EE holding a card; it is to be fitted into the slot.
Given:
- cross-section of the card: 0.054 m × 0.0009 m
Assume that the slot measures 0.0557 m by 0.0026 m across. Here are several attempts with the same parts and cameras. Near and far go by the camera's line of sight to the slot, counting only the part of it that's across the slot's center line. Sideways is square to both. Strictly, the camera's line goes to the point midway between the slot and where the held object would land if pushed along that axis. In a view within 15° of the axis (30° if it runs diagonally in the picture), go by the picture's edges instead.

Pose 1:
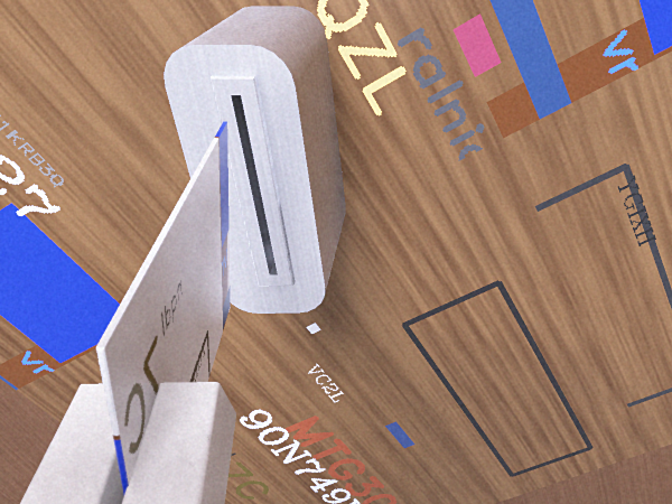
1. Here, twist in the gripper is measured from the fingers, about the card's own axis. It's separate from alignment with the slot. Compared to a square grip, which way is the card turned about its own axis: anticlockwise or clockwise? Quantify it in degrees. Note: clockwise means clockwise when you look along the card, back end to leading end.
12° clockwise
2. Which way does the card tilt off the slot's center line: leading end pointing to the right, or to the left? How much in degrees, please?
5° left
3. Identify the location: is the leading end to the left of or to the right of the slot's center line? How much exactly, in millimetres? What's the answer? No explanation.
2.7 mm left

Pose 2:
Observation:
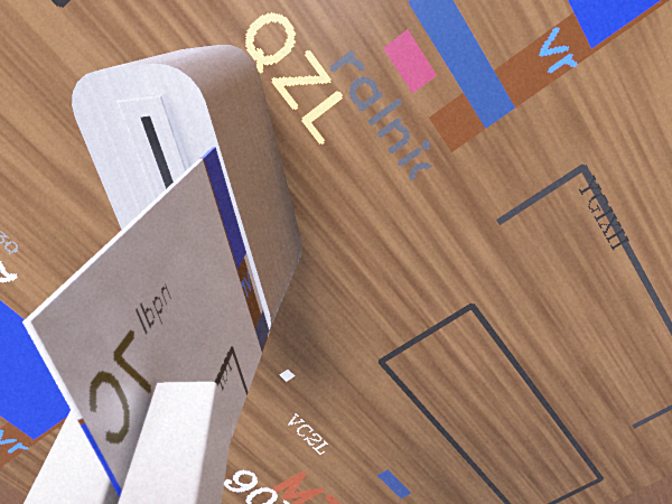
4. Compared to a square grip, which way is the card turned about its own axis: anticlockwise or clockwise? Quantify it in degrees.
5° anticlockwise
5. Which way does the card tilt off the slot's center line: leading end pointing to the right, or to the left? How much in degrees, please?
1° left
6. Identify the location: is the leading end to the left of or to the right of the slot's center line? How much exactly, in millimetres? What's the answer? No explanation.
19.2 mm right
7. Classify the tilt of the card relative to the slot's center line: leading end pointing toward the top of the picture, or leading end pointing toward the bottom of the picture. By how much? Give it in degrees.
1° up

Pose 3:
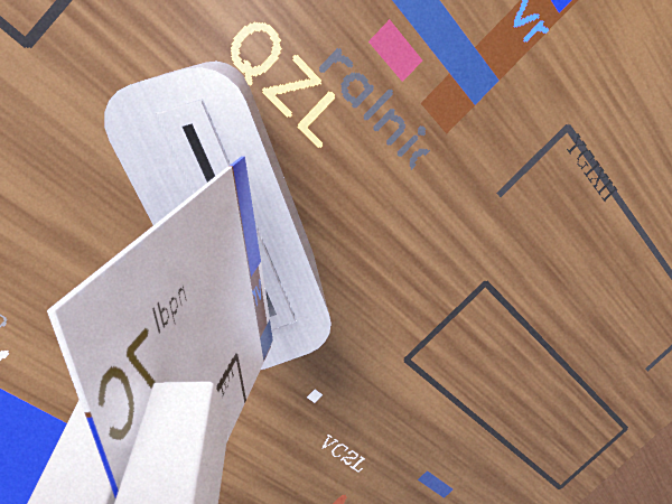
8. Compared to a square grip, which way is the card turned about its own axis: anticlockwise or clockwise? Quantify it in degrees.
1° clockwise
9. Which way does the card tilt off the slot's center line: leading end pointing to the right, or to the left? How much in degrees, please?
14° right
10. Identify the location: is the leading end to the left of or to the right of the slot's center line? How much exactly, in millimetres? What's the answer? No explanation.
7.0 mm right
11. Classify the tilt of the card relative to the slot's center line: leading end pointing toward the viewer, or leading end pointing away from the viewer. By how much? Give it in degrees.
6° toward

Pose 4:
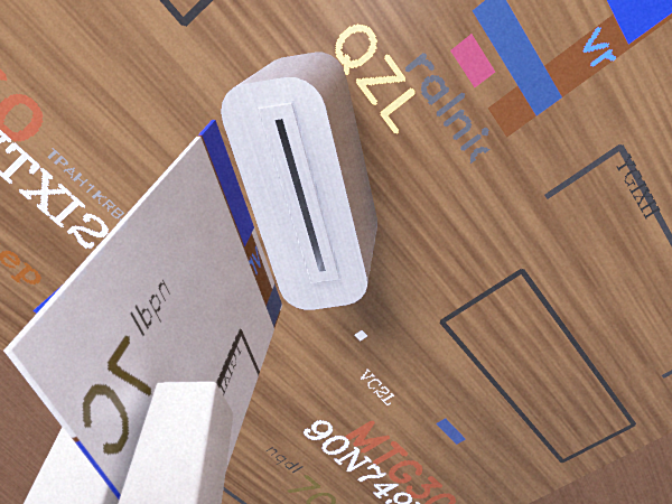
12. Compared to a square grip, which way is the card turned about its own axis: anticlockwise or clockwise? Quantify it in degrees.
7° anticlockwise
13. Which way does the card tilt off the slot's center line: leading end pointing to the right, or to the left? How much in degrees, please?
3° left
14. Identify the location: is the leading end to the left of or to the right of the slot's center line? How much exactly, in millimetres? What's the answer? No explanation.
9.6 mm left
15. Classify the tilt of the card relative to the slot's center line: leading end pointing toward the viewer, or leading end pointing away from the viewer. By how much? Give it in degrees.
5° toward

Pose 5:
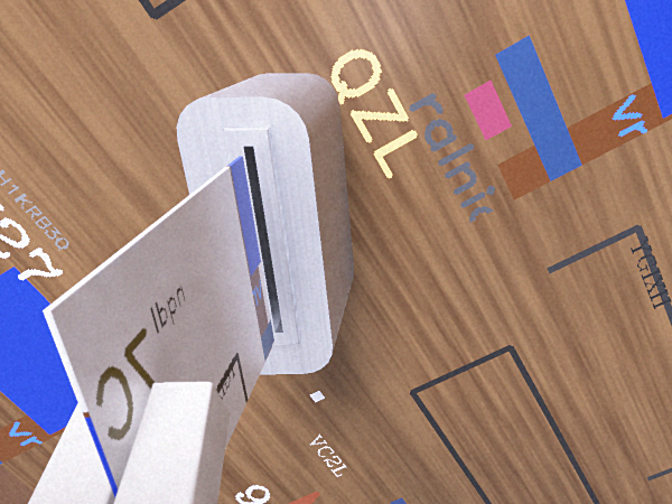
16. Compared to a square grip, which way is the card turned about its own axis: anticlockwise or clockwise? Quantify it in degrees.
0°
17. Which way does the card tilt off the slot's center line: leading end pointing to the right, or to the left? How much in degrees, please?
0°
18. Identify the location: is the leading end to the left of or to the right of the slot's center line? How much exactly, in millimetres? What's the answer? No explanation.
0.0 mm
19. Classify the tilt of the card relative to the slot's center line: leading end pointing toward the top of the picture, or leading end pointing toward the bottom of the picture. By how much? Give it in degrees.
0°

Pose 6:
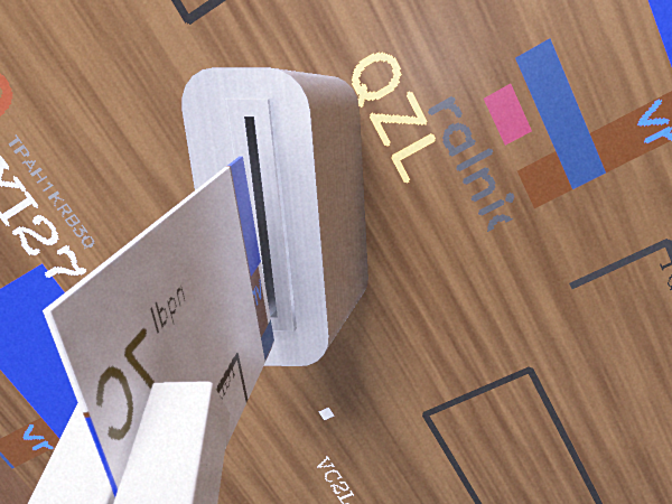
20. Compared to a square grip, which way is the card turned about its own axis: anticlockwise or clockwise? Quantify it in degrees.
0°
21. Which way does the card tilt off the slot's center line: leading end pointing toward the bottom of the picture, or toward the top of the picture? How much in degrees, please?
9° up
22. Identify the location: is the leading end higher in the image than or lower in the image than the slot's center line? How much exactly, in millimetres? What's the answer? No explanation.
6.9 mm lower
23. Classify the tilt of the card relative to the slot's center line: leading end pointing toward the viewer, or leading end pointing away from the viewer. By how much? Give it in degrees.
1° away
